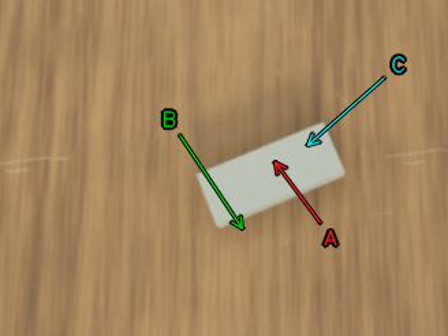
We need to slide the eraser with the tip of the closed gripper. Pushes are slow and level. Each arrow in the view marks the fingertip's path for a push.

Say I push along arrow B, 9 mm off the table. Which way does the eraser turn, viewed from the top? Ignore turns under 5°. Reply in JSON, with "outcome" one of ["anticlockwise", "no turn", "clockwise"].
{"outcome": "anticlockwise"}
